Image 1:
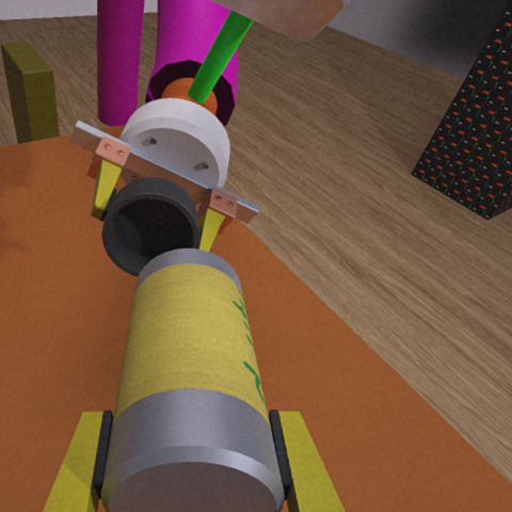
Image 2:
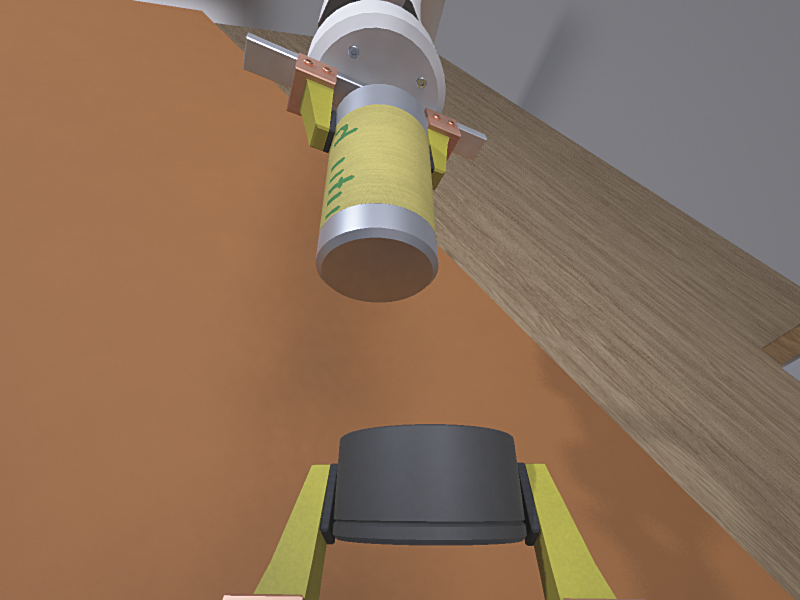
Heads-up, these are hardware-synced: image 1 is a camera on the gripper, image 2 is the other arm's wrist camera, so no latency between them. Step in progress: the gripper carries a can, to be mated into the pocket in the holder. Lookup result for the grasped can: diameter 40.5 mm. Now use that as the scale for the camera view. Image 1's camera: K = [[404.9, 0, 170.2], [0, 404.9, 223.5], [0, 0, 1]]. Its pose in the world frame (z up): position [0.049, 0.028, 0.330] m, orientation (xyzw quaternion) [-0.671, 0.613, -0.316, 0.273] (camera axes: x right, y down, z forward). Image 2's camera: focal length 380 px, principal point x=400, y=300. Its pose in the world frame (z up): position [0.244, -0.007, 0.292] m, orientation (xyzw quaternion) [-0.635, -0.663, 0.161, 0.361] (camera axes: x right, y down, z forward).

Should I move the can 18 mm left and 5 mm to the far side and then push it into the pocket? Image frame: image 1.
Not yet. Tilt the can's back end 2.5° to the near side, pivoting on its leading end. Then make that move, and slide it straight in.
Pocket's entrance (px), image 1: x=150, y=238
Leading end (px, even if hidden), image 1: x=187, y=290
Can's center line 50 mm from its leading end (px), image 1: x=189, y=400
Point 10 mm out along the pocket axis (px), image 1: x=149, y=248
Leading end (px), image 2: x=377, y=274
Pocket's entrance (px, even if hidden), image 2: x=425, y=440
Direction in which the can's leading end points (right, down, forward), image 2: [0.01, 0.85, -0.52]
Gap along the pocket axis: 50 mm
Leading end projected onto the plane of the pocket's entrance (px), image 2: x=371, y=433
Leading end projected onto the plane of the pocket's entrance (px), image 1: x=186, y=231
